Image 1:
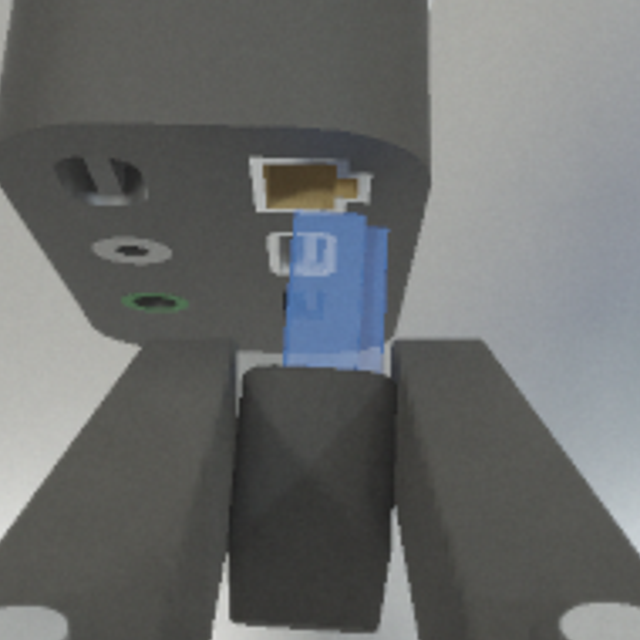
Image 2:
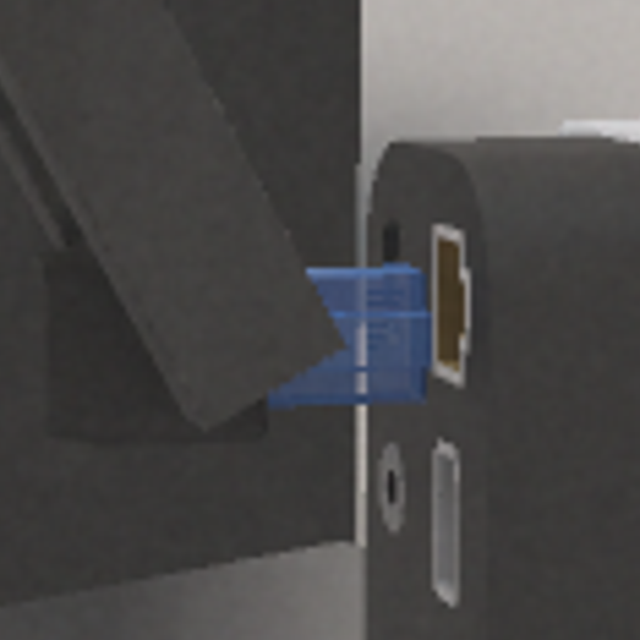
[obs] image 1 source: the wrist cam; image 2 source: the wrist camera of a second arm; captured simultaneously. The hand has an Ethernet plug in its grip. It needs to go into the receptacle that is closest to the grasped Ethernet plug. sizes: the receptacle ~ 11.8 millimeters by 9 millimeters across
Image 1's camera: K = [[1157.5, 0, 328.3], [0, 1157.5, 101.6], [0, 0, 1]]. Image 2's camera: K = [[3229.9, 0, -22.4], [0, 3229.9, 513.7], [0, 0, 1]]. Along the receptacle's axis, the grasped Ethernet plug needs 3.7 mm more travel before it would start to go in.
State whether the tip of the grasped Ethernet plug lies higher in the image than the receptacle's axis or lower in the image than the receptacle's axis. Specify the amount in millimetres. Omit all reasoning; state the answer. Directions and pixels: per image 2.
lower, 2.6 mm
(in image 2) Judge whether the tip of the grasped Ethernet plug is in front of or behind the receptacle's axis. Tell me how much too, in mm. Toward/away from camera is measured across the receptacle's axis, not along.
in front, 2.6 mm
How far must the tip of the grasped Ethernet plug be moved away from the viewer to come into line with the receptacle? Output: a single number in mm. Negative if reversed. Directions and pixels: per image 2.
2.6
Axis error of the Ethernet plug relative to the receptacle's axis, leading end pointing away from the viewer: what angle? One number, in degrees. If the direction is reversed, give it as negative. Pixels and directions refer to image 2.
-2
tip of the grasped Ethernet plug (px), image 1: (329,231)
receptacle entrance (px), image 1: (300,187)
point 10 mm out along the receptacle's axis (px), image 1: (296,288)
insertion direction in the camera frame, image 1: [0.02, -0.90, 0.44]
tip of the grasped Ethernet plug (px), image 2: (418,333)
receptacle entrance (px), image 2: (448,303)
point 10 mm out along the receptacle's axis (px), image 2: (342,307)
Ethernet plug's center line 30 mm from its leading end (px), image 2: (91,343)
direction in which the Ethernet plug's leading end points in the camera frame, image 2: [0.99, -0.04, 0.10]
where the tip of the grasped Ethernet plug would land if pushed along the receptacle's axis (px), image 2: (457,331)
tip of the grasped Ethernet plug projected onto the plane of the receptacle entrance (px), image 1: (330,196)
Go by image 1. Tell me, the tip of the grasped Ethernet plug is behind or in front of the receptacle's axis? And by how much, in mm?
behind, 2.2 mm
